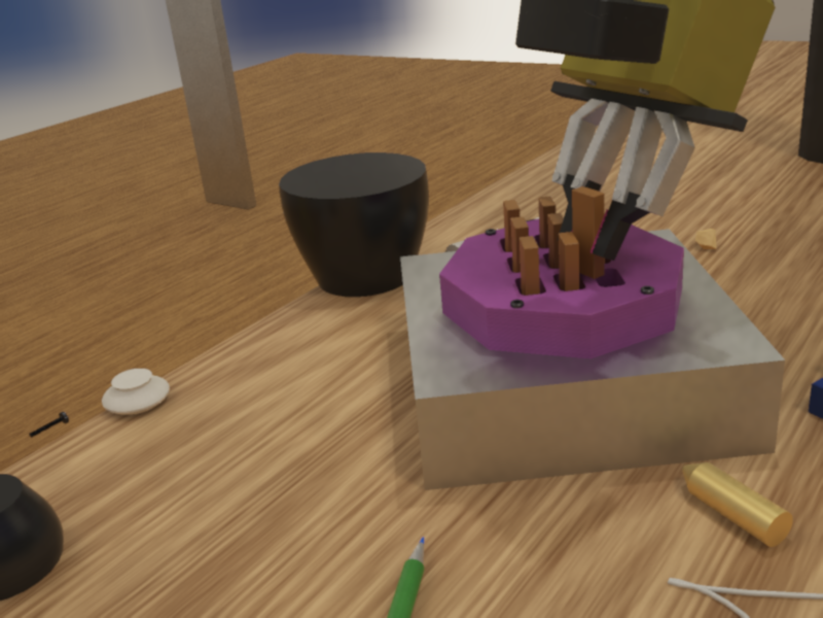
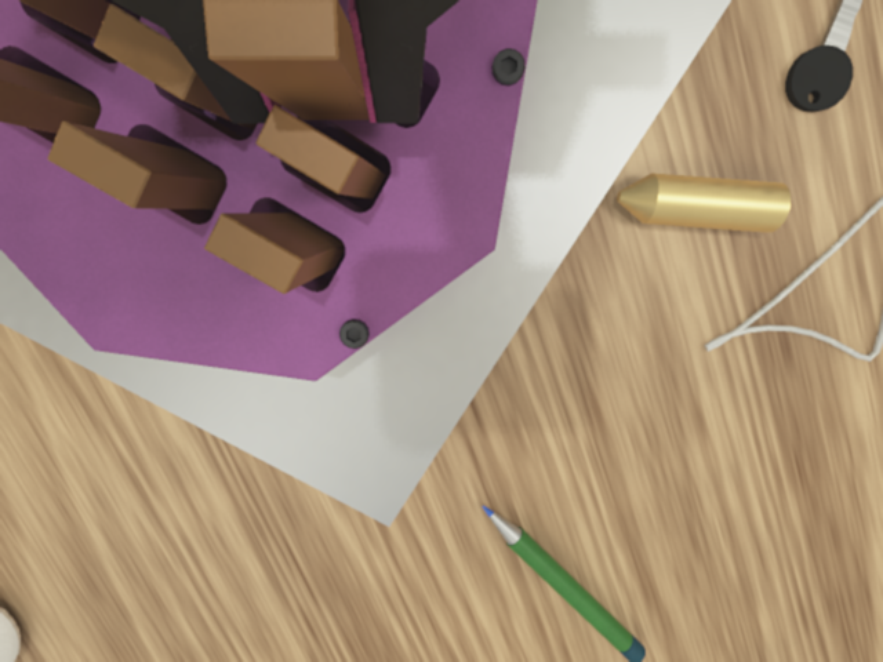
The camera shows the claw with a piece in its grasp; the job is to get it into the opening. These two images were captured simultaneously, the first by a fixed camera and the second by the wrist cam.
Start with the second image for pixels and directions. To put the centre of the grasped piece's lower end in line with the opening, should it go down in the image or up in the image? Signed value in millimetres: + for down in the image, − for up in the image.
-5
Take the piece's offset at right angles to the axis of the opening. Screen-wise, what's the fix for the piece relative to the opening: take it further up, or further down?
Take it further up on the screen.
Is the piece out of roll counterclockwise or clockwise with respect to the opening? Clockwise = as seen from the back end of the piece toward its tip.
counterclockwise
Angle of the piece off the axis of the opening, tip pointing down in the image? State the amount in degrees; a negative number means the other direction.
0
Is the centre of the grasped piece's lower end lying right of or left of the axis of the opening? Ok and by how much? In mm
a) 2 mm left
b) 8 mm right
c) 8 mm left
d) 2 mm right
c
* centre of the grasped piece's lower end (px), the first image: (588, 273)
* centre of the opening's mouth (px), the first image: (608, 277)
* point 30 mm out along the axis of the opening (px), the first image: (608, 221)
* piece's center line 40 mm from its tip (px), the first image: (588, 197)
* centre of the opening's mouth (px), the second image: (382, 74)
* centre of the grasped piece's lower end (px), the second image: (340, 101)
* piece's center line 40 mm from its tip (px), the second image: (279, 35)
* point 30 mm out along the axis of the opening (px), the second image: (359, 19)
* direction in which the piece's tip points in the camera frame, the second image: [0.00, -0.23, 0.97]
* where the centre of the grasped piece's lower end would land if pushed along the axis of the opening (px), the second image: (341, 103)
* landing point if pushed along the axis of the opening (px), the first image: (588, 275)
